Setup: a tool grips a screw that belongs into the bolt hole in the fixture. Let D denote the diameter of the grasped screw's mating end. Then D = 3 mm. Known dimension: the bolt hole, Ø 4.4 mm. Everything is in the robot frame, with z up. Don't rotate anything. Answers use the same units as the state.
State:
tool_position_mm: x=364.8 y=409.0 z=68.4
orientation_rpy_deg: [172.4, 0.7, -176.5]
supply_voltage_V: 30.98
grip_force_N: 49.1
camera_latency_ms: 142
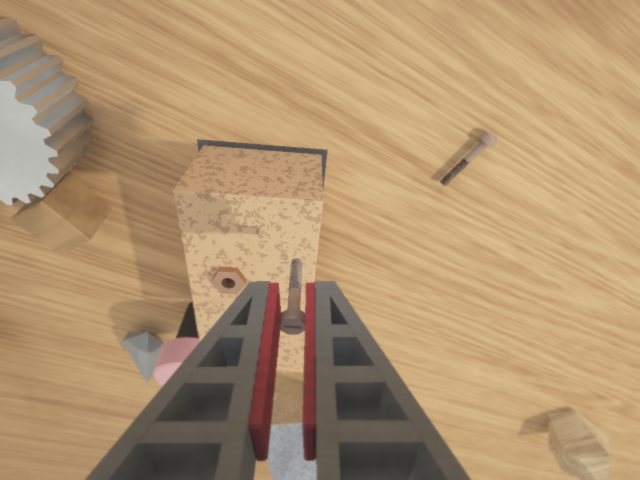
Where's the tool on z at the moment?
68.4
